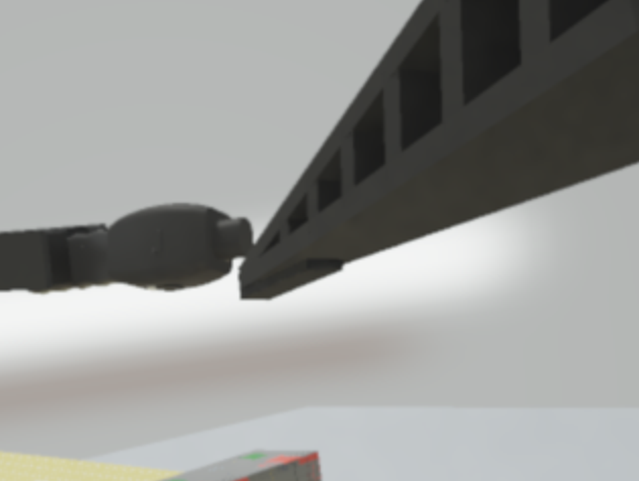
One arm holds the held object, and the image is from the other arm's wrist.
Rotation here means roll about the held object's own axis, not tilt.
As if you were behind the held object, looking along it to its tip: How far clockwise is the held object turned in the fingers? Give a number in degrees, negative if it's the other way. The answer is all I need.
-16
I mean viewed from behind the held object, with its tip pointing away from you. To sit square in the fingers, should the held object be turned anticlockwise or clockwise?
clockwise
